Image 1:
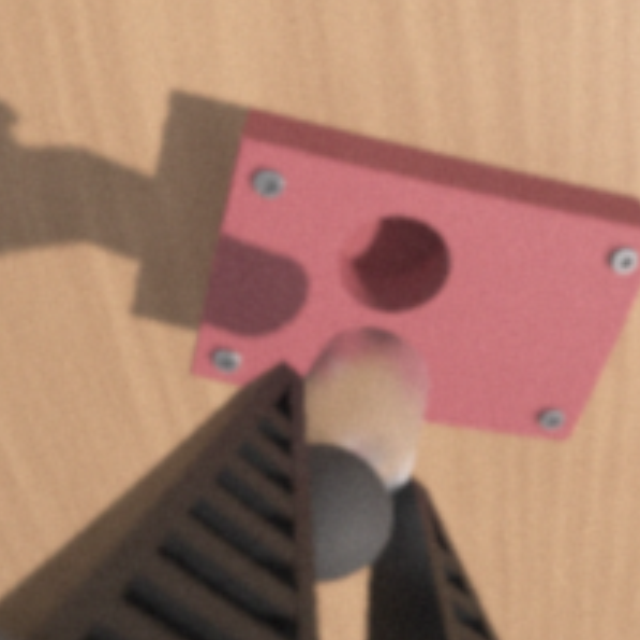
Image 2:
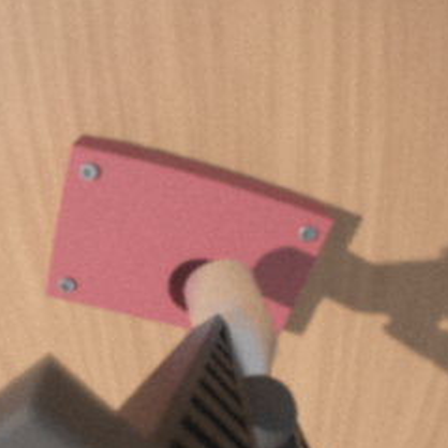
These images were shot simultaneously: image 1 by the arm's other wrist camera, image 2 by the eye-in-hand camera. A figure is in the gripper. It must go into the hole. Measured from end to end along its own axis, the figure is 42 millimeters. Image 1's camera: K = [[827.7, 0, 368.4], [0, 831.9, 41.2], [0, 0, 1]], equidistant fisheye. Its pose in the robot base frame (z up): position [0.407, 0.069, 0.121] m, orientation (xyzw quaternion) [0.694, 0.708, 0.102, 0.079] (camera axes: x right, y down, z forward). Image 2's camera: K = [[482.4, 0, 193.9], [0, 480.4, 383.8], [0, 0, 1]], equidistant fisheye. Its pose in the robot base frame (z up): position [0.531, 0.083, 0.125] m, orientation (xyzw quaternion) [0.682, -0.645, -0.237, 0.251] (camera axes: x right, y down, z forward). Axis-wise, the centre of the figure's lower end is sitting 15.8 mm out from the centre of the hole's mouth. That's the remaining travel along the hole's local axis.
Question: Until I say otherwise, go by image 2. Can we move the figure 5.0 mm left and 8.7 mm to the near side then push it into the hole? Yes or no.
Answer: No. That move goes the wrong way. Swing the figure's back end 9° left and 15° to the near side, pivoting on its leading end. Shift the figure 5.0 mm left and 8.7 mm to the far side. Then push it straight in.
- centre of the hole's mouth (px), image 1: (394, 265)
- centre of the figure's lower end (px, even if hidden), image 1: (370, 380)
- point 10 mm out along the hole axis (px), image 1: (399, 301)
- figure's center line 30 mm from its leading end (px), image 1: (327, 491)
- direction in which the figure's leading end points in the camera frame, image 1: [0.15, -0.01, 0.99]
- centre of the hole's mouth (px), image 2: (199, 287)
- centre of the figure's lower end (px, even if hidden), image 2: (220, 286)
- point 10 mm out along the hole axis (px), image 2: (199, 306)
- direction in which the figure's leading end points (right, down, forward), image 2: [-0.17, -0.81, 0.57]
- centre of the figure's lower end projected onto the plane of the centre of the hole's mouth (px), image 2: (217, 256)
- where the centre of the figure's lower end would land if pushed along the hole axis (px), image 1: (367, 317)

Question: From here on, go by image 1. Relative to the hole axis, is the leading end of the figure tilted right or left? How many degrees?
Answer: right, 9°

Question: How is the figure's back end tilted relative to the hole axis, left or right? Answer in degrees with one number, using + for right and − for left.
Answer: -9
